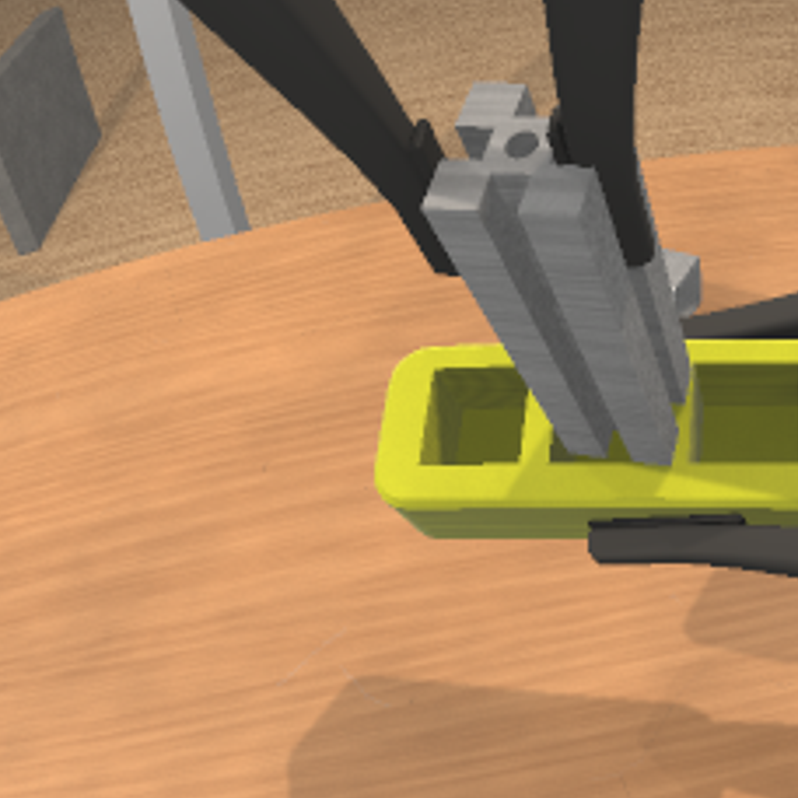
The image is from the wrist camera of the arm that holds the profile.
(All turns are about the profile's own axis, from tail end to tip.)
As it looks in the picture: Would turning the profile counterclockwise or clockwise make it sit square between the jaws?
counterclockwise

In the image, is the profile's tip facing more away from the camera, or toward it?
away
